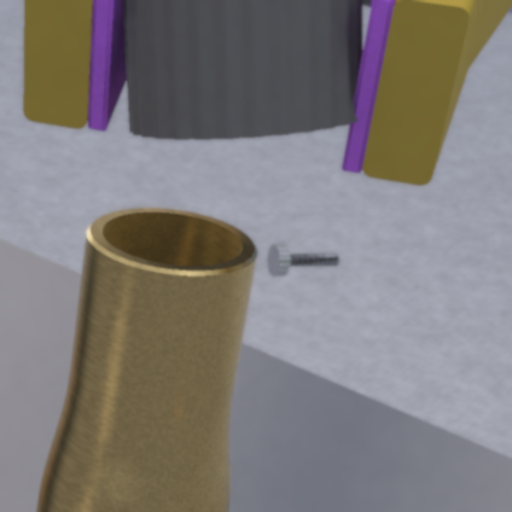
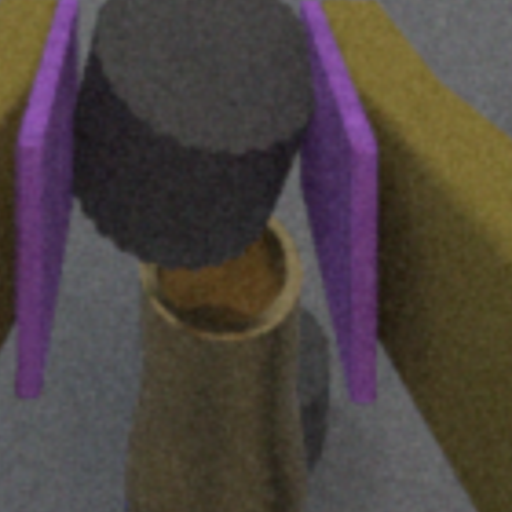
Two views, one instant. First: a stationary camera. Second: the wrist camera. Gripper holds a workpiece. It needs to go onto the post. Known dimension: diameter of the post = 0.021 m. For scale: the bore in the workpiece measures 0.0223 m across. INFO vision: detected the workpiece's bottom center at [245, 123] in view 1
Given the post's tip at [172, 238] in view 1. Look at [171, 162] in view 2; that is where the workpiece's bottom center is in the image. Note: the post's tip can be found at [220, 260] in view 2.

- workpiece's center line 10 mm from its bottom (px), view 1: [242, 35]
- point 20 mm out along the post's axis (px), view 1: [196, 77]
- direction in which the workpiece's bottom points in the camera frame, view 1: [0.08, 0.95, 0.30]
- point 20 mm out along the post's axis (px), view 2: [224, 136]
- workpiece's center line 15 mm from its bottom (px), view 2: [198, 81]
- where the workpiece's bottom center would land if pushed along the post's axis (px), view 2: [170, 258]
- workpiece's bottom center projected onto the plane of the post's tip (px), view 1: [224, 248]

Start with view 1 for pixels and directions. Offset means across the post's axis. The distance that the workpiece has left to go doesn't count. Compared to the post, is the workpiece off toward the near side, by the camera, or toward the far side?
Toward the near side, 0.9 mm.

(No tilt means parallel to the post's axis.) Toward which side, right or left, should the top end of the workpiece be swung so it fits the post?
right

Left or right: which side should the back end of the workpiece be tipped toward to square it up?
Right

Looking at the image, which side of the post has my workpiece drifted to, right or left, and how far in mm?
Right, 6.4 mm

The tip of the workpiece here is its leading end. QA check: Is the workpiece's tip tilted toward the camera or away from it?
The tip is tilted 10° toward the camera.
